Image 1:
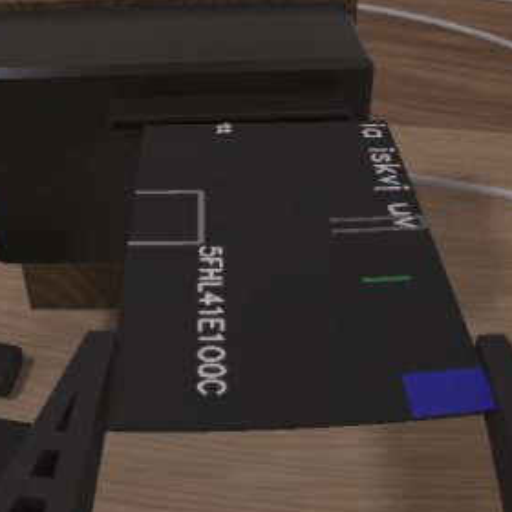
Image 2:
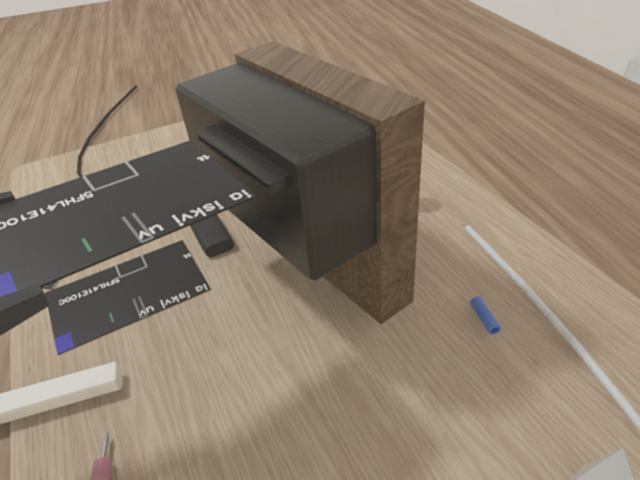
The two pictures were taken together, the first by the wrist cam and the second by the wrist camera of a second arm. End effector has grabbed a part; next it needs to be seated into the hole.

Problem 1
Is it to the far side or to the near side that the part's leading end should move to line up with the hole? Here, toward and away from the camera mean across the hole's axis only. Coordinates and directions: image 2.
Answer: far side
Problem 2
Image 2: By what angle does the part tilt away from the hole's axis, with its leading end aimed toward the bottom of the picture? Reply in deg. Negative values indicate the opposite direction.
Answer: 3
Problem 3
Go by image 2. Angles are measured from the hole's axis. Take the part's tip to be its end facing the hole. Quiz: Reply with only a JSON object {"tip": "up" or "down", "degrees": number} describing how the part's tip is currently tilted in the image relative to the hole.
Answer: {"tip": "down", "degrees": 3}
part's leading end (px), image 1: x=266, y=124
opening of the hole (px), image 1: x=230, y=123
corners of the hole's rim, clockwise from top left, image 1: x=113, y=123, x=345, y=115, x=344, y=122, x=114, y=130
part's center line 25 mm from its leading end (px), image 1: x=274, y=185
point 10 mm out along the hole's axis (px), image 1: x=232, y=146
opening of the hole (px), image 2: x=230, y=160
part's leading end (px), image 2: x=220, y=166
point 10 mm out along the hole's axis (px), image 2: x=208, y=170
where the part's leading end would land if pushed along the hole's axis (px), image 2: x=238, y=158
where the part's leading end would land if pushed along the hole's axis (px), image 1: x=263, y=106
